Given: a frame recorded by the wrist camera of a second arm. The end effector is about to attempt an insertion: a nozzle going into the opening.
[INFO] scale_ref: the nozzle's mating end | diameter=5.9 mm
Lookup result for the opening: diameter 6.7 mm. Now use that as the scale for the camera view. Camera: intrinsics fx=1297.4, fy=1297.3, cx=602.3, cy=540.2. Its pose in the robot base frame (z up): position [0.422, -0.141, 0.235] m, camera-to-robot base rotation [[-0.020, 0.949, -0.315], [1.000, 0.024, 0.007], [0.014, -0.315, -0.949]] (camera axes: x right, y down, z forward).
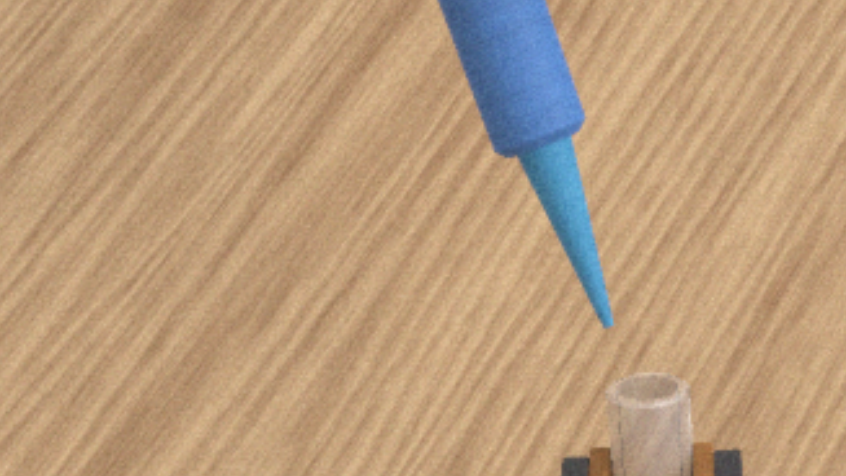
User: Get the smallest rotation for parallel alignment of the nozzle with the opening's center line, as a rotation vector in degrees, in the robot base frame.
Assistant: [-12, 8, -10]
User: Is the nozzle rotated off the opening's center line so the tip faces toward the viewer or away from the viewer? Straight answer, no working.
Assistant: Toward
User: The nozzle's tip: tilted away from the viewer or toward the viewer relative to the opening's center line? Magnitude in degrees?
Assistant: Toward, 9 deg
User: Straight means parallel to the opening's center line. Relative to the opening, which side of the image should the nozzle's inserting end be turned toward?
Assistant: Left
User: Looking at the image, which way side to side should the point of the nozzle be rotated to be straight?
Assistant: Left
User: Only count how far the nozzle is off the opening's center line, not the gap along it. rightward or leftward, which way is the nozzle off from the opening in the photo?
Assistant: leftward
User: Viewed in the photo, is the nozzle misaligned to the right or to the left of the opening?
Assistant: Left
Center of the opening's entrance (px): (647, 387)
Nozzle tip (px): (608, 326)
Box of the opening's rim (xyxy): [616, 375, 677, 400]
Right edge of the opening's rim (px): (677, 385)
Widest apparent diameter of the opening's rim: 61 px
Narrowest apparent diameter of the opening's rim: 24 px
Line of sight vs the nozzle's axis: 79 deg
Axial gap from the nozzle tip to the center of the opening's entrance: 7.7 mm
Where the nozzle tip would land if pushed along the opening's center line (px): (614, 393)
